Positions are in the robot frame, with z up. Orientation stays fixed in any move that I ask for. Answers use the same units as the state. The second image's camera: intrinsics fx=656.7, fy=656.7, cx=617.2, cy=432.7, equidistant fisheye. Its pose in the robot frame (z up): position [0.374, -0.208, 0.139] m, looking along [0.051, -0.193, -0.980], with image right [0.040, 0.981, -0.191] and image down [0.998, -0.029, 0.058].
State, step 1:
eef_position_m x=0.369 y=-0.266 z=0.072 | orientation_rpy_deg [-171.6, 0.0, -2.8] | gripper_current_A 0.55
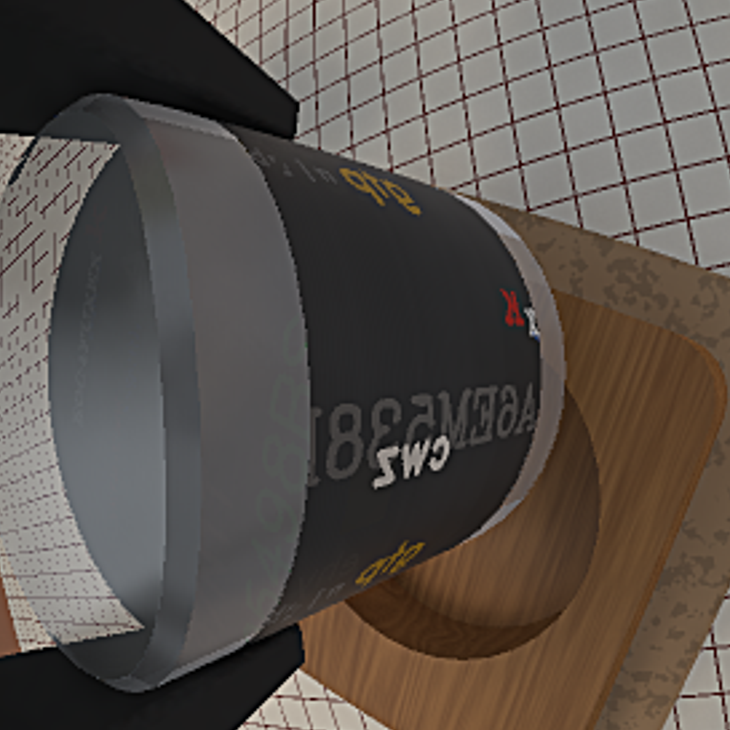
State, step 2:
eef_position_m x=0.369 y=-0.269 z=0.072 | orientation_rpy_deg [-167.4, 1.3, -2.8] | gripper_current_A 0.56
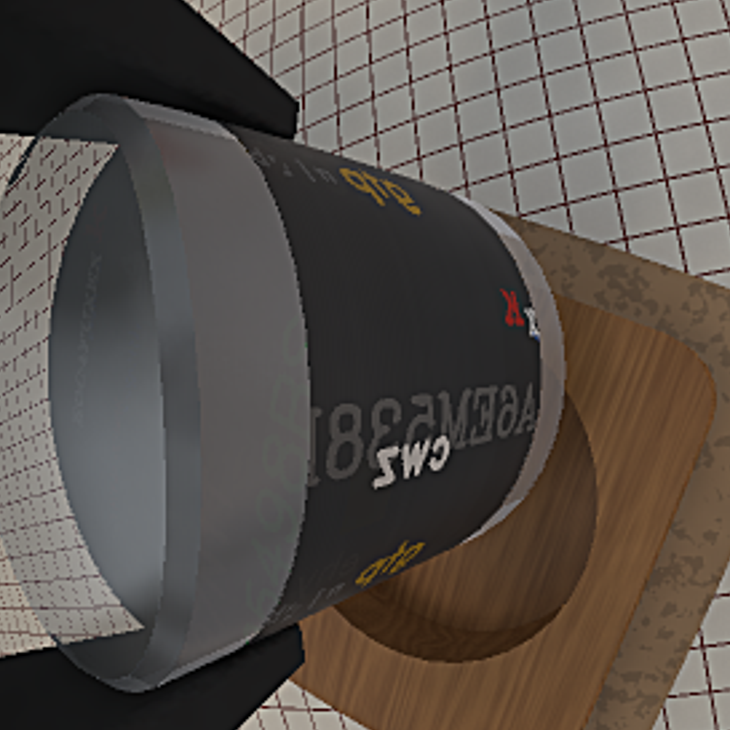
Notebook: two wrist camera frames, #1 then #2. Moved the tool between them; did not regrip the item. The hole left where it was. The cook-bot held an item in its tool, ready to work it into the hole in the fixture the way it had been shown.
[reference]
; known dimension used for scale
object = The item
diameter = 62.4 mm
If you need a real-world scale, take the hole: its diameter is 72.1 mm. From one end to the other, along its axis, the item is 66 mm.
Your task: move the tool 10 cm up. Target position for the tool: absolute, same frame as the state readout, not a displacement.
x=0.369 y=-0.269 z=0.172
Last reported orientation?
[-167.4, 1.3, -2.8]
